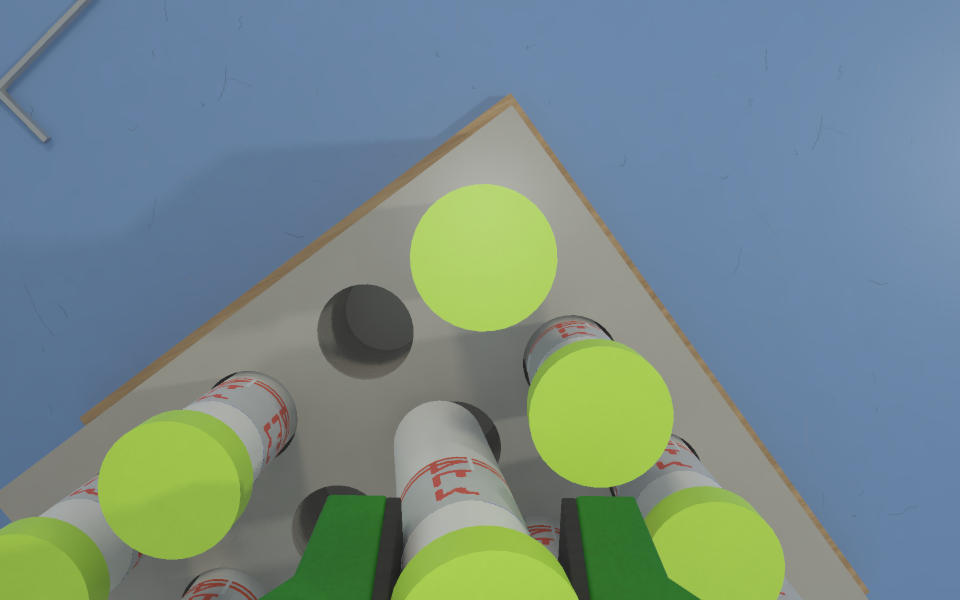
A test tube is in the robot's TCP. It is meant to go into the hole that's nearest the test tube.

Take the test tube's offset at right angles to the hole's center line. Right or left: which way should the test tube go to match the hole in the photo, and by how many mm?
Right, 3.4 mm

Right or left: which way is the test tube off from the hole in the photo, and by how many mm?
Left, 3.4 mm

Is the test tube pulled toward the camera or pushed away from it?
pulled

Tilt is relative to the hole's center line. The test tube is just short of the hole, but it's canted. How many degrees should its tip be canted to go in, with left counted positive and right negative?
-7°

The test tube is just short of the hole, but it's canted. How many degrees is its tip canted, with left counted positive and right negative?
+7°
